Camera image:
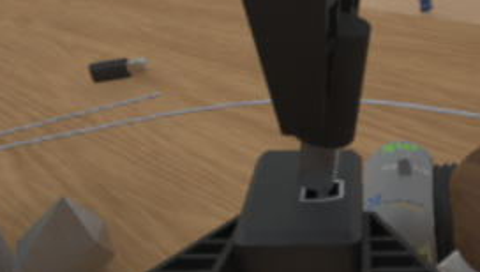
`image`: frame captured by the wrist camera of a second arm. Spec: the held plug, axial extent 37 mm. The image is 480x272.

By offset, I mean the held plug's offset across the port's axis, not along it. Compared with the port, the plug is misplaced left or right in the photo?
Left
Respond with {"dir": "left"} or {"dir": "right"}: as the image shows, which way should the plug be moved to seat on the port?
{"dir": "right"}
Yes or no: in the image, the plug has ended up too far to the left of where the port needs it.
Yes
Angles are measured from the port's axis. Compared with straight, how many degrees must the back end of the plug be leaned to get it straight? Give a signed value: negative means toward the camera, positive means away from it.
+9°
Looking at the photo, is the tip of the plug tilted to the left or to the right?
To the left.
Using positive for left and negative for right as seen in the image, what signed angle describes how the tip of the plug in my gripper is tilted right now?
8°
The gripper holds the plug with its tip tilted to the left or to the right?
The tip is tilted to the left.
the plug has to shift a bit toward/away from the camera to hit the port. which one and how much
toward, 1.9 mm
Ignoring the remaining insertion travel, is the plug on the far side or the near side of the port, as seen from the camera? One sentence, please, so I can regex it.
It is on the far side.
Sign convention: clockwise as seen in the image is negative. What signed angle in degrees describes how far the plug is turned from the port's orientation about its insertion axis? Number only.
-10
